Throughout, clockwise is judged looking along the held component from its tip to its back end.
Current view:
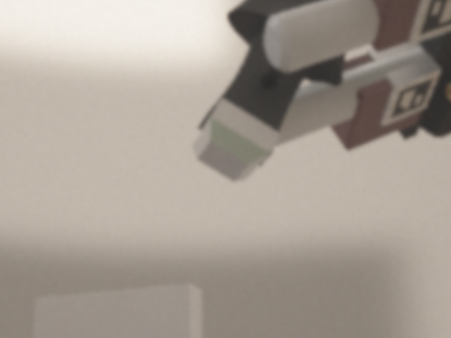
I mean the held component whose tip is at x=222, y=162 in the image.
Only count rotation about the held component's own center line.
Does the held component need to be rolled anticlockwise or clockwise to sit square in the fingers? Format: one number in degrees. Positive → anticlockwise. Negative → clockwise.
19
